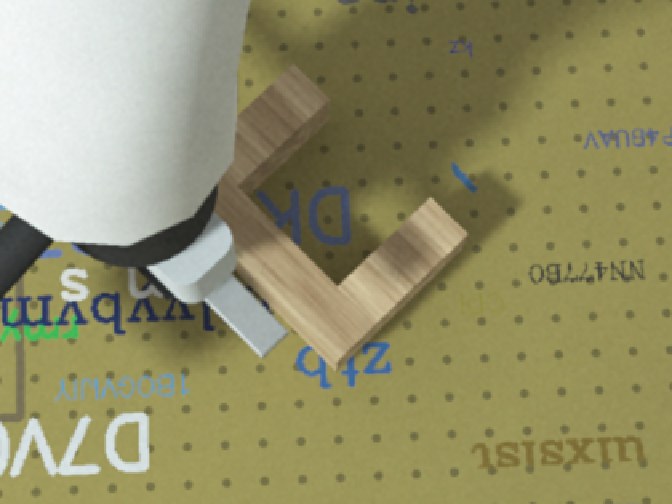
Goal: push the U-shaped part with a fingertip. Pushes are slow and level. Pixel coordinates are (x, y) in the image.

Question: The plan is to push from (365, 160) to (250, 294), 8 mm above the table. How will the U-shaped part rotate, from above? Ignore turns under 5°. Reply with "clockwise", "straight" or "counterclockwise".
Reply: straight
